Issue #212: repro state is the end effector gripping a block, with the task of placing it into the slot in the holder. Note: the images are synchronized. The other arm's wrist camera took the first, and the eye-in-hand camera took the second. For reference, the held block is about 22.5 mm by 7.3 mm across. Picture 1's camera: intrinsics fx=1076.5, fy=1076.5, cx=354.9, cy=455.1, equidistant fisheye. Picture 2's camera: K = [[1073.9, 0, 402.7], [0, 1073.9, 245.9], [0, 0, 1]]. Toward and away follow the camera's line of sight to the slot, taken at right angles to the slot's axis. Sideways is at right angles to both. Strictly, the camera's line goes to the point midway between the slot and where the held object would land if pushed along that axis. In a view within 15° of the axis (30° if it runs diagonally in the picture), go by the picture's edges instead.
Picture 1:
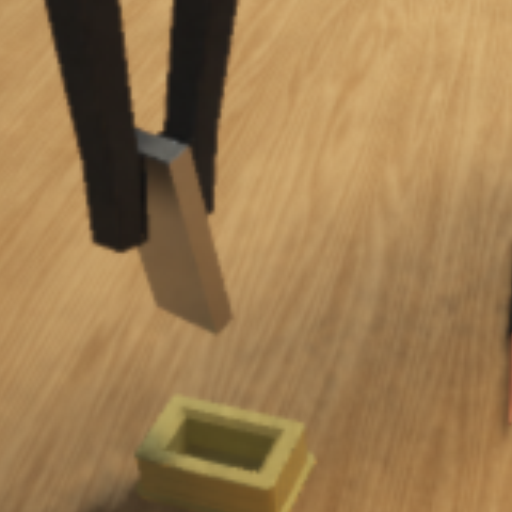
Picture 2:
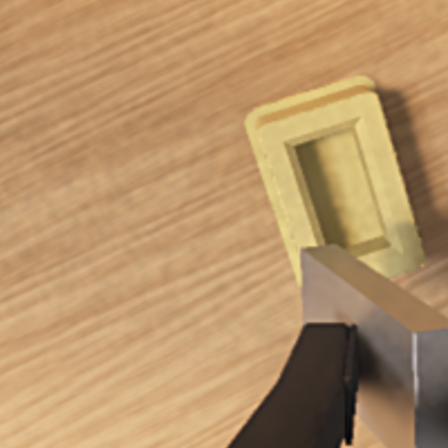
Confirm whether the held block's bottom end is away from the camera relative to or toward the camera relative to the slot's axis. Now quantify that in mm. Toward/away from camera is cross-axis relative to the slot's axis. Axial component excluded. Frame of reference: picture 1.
Away, 16.2 mm

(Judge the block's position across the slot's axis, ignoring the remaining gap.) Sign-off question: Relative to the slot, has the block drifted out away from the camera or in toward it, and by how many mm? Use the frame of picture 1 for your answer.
Out away from the camera, 16.2 mm

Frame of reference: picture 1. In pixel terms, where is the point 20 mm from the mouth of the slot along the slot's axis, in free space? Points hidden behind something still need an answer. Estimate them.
(211, 387)

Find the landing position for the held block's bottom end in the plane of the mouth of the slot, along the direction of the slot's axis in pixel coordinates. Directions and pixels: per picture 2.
(301, 255)

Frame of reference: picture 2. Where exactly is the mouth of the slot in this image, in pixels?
(344, 199)

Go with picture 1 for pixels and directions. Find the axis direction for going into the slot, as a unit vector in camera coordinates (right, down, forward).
[0.03, 0.70, 0.71]

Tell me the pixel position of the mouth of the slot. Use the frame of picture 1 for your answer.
(219, 439)

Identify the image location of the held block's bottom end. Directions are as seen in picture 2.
(319, 300)

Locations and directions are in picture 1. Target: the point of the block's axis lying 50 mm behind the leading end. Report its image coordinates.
(153, 175)

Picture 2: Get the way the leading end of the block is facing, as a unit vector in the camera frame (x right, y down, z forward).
[-0.36, -0.20, 0.91]

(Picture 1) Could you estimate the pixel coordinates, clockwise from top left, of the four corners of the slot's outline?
(184, 412), (276, 433), (257, 468), (162, 445)

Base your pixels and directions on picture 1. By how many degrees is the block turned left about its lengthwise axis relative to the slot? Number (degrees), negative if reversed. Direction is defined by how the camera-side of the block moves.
15.9

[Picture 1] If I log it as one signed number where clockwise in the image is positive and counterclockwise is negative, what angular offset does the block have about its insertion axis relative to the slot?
15.9°

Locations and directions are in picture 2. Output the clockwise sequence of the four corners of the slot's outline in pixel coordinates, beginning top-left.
(294, 147), (356, 127), (393, 248), (333, 268)

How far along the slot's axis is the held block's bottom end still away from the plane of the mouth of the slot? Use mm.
33.9 mm

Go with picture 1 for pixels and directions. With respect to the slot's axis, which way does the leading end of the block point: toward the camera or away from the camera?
Away

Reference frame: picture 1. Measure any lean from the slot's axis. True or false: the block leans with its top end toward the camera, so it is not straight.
True

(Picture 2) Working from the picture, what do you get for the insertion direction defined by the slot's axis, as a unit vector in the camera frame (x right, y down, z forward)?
[-0.19, -0.26, 0.95]

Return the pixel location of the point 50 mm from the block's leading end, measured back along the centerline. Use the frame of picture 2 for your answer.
(411, 380)

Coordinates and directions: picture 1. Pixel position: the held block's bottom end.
(194, 312)

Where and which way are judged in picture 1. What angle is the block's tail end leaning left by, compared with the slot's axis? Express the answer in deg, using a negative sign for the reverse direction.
5.4

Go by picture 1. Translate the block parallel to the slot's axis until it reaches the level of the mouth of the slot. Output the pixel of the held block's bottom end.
(209, 402)

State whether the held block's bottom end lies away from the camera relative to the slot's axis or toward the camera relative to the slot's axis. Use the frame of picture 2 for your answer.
Away

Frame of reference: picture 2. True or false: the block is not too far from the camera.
False

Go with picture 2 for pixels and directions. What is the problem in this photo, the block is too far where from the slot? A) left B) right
A
